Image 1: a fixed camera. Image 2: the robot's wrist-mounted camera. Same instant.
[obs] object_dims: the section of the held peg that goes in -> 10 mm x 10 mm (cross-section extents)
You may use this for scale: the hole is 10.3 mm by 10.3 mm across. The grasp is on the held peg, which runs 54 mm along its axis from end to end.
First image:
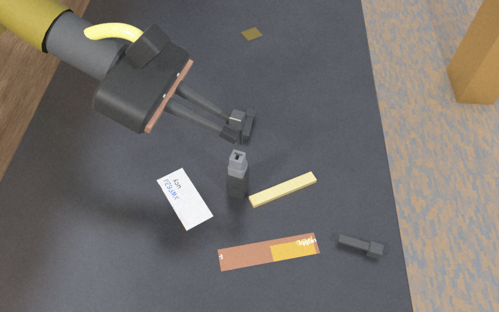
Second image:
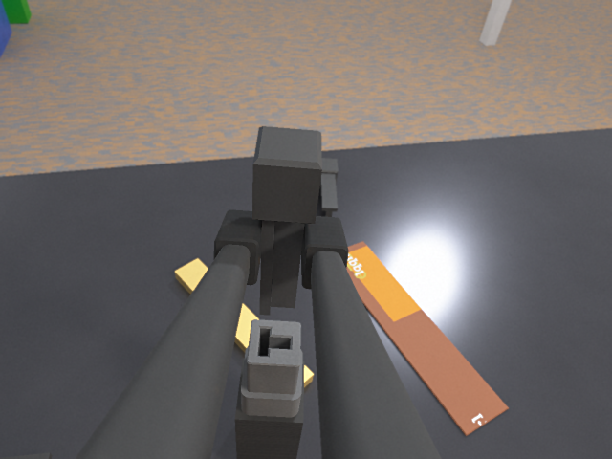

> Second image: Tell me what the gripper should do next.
It's lined up and straight, so push it straight in.

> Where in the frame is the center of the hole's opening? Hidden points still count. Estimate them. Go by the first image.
(237, 155)

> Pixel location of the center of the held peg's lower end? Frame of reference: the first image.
(237, 145)

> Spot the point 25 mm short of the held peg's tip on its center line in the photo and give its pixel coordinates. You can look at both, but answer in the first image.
(237, 131)

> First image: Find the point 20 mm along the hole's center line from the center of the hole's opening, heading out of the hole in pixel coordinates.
(237, 146)

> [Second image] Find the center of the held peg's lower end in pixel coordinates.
(278, 301)

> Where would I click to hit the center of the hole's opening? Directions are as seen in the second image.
(274, 341)

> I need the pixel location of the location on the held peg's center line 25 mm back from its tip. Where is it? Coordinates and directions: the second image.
(282, 241)

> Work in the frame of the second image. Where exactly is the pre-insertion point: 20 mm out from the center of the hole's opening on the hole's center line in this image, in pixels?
(277, 304)

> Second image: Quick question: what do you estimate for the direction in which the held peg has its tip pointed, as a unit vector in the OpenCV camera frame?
[-0.09, 0.72, 0.69]

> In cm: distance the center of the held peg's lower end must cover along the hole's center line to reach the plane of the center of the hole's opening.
2.14 cm

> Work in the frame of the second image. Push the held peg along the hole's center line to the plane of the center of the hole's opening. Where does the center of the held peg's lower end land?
(275, 341)

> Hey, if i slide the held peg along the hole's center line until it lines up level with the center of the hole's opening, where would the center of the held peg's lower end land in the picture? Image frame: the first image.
(237, 155)
